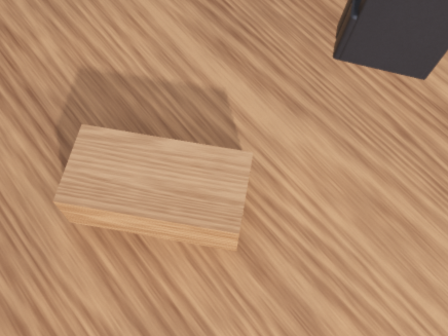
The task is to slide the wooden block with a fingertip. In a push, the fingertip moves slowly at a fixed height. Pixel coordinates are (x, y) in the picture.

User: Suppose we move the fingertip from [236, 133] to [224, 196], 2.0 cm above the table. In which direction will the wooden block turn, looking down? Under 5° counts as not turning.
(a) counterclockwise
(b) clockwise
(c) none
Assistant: b

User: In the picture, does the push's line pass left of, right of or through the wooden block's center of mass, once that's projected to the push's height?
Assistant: Right of it

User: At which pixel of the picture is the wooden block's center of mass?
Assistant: [159, 188]

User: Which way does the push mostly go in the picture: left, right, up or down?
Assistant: down
